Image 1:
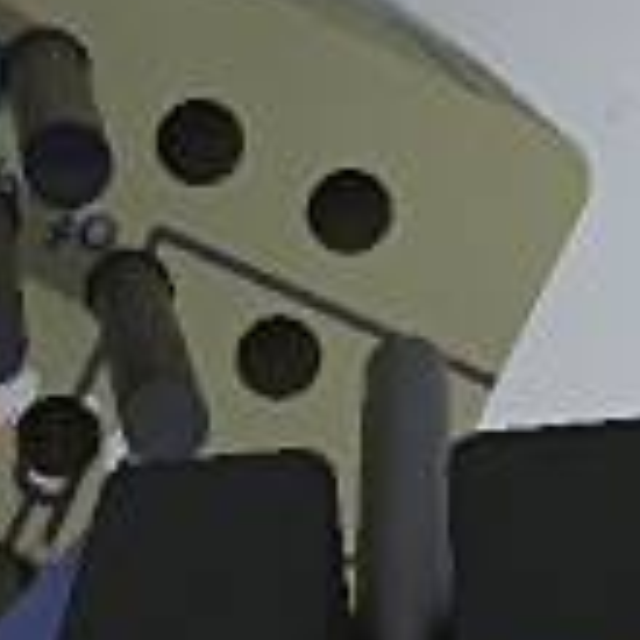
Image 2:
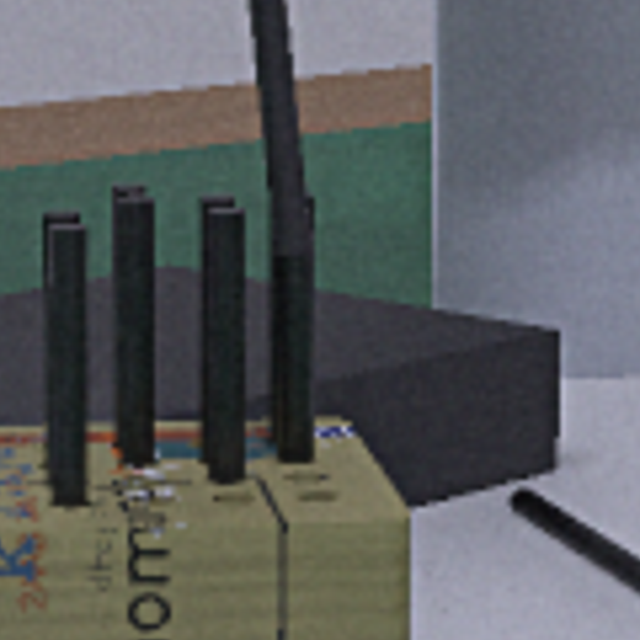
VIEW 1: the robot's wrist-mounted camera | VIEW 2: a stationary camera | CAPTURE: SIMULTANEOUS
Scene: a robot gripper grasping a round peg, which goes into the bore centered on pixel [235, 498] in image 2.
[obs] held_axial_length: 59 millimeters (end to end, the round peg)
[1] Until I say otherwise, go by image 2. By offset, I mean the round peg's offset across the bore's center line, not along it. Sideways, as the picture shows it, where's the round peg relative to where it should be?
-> Too far right
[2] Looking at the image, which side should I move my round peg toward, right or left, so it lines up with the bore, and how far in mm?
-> Left, 7 mm
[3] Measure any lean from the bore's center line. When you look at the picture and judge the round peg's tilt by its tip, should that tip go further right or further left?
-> The tip should go further left.
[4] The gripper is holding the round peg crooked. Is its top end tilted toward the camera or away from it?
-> away
